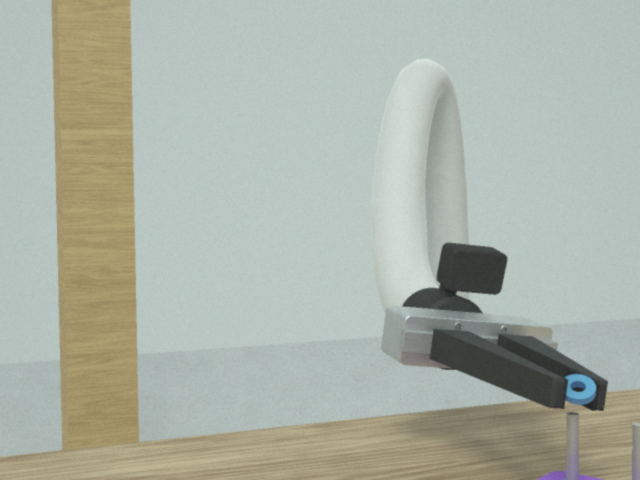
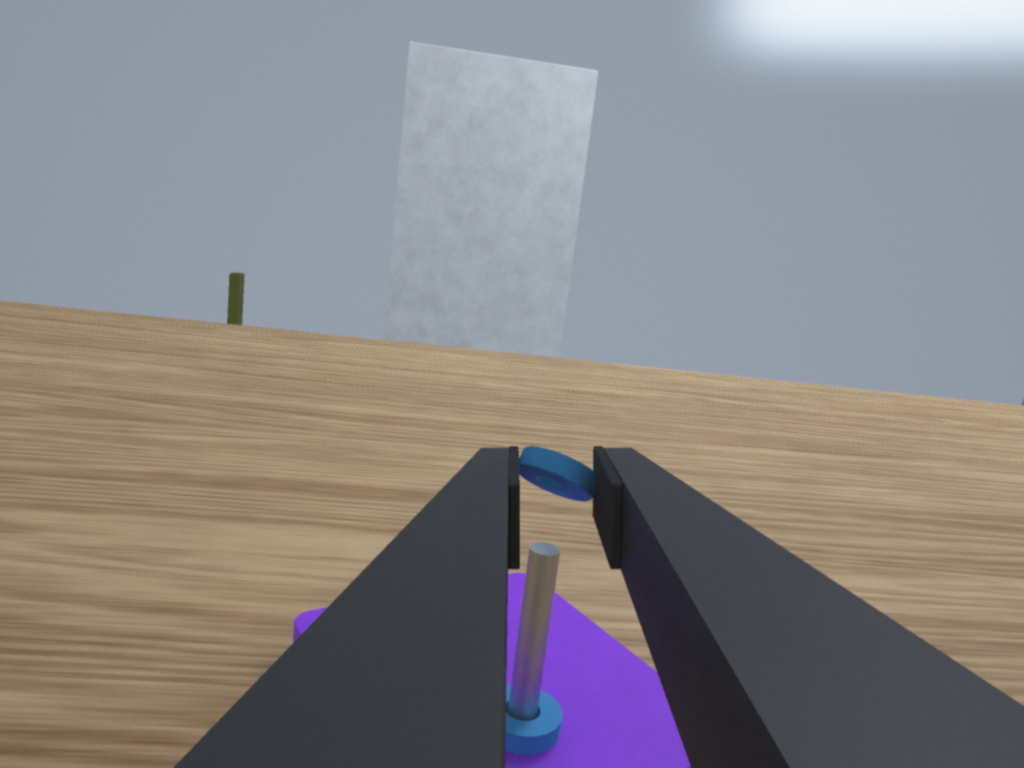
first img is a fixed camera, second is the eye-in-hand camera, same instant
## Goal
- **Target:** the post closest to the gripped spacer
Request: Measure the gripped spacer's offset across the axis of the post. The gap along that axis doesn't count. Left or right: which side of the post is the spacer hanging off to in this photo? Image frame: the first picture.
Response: right
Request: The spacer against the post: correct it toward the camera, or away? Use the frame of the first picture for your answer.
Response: away
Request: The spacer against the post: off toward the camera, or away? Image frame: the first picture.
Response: toward the camera
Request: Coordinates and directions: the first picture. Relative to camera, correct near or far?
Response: Far
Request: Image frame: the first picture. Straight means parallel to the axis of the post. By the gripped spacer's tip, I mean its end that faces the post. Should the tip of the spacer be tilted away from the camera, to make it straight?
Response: No
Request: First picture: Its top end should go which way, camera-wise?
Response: Away from the camera.
